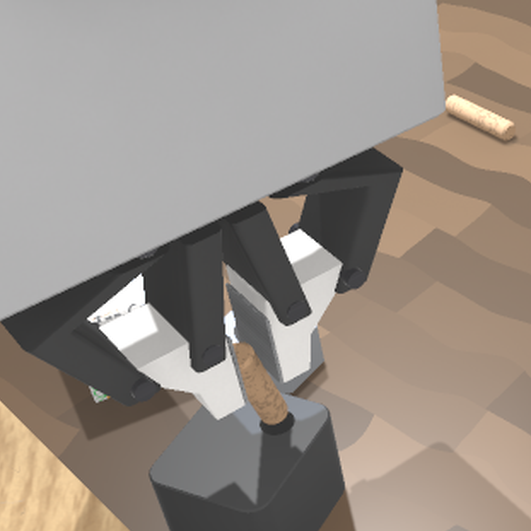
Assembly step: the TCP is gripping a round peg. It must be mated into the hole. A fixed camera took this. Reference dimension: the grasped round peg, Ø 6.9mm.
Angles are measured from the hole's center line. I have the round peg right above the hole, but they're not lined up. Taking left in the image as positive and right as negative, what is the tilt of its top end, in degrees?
9°
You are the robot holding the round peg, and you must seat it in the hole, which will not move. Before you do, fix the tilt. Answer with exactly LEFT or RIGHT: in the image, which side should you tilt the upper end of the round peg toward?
RIGHT
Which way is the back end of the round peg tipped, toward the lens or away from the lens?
Toward the lens
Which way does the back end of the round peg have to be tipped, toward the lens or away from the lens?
Away from the lens
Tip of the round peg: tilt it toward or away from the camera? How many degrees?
Toward, 18°
